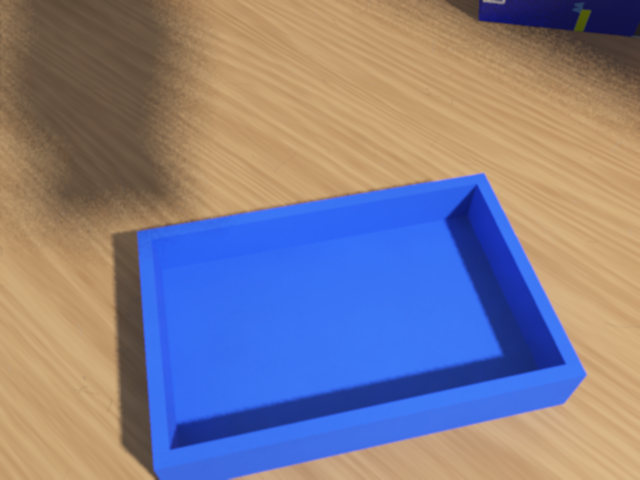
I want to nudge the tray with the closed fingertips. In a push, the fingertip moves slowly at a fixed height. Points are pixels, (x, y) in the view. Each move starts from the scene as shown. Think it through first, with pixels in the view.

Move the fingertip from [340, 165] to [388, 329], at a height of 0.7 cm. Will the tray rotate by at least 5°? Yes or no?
Center of mass: [343, 320]
Looking along the push, its line passes 1.2 cm left of the center of mass.
Pushing on the left turns it clockwise.
Answer: Yes

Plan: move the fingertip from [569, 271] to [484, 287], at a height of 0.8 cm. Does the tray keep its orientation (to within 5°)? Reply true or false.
Center of mass: [343, 320]
Looking along the push, its line passes 0.1 cm right of the center of mass.
That leaves almost no lever to turn it.
Answer: true

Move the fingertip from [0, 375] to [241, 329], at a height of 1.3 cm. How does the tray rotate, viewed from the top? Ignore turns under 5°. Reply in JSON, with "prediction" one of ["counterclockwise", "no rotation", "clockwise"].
Center of mass: [343, 320]
The line of the push goes through the center of mass.
That leaves almost no lever to turn it.
Answer: {"prediction": "no rotation"}

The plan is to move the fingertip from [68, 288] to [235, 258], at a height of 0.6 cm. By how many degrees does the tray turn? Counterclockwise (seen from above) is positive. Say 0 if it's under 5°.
Center of mass: [343, 320]
Looking along the push, its line passes 3.0 cm left of the center of mass.
Pushing on the left turns it clockwise.
Answer: -19

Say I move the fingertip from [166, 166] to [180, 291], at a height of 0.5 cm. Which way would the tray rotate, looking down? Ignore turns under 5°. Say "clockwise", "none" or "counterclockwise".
Center of mass: [343, 320]
Looking along the push, its line passes 4.7 cm right of the center of mass.
Pushing on the right turns it counterclockwise.
Answer: counterclockwise

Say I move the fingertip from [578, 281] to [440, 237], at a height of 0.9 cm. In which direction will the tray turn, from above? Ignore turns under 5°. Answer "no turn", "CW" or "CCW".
Center of mass: [343, 320]
Looking along the push, its line passes 3.9 cm right of the center of mass.
Pushing on the right turns it counterclockwise.
Answer: CCW
